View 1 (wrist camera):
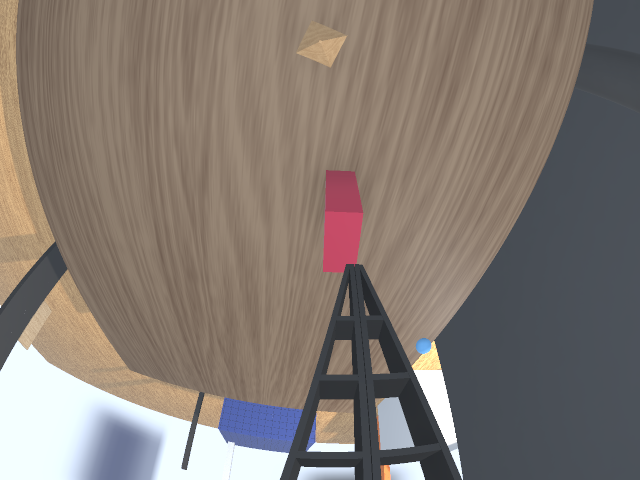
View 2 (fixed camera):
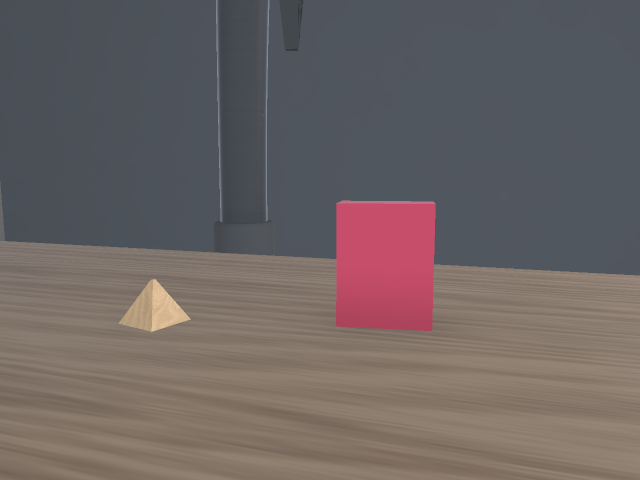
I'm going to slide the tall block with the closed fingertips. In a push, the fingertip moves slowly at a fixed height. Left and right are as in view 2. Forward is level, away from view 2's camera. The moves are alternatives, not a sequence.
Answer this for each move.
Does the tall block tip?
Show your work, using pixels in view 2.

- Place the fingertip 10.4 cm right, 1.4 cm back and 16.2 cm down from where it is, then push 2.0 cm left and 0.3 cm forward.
Center of mass: [385, 263]
Path: [460, 315] to [426, 314]
The push is 0.7 cm up, and the edge of the base is 2.9 cm past the center of mass.
Tipping takes table friction over about 4.1, and most tables have less.
Answer: No.

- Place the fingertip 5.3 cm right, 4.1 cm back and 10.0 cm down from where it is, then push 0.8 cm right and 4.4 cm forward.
Center of mass: [385, 263]
Path: [384, 220] to [388, 213]
The push is 6.9 cm up, and the edge of the base is 1.4 cm past the center of mass.
Tipping takes table friction over about 0.2, and most tables have more.
Answer: Yes.

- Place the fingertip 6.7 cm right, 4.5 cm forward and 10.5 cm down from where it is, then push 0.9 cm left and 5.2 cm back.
Center of mass: [385, 263]
Path: [388, 215] to [385, 223]
The push is 6.4 cm up, and the edge of the base is 1.4 cm past the center of mass.
Tipping takes table friction over about 0.2, and most tables have more.
Answer: Yes.

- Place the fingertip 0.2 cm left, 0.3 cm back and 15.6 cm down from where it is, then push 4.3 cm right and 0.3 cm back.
Center of mass: [385, 263]
Path: [289, 302] to [356, 303]
The push is 1.2 cm up, and the edge of the base is 2.9 cm past the center of mass.
Tipping takes table friction over about 2.4, and most tables have less.
Answer: No.

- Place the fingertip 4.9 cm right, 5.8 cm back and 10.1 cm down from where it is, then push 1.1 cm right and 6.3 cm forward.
Center of mass: [385, 263]
Path: [380, 225] to [385, 214]
The push is 6.8 cm up, and the edge of the base is 1.4 cm past the center of mass.
Tipping takes table friction over about 0.2, and most tables have more.
Answer: Yes.
